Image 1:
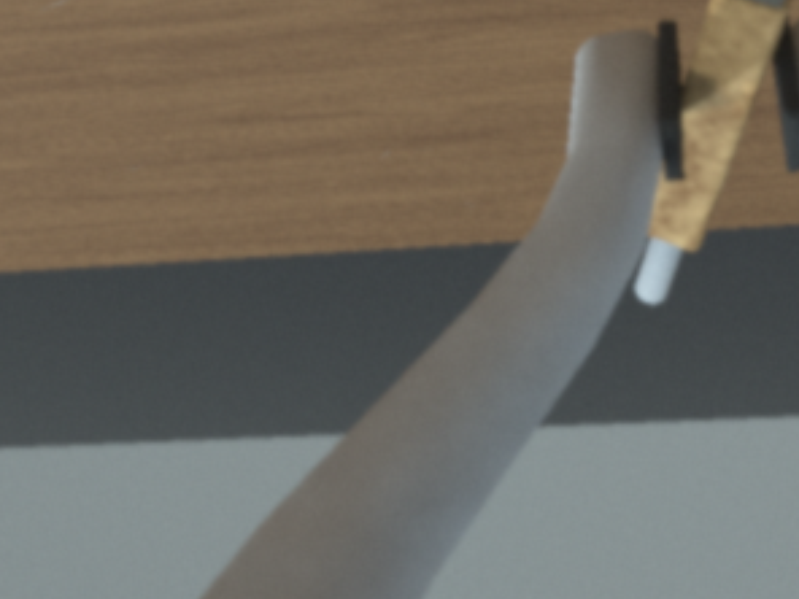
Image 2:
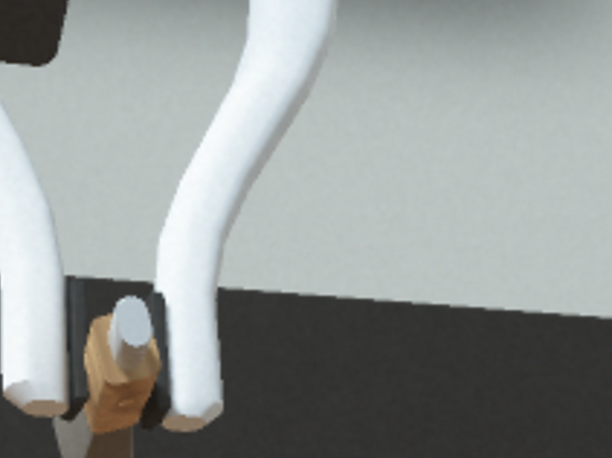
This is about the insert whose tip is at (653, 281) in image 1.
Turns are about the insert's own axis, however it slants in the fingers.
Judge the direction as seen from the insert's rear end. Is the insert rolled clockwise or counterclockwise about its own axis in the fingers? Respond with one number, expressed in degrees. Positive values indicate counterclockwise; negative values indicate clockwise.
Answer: -18
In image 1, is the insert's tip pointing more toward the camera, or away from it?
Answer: Away
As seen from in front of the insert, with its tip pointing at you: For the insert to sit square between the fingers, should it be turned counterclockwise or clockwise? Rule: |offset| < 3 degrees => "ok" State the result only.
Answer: Clockwise
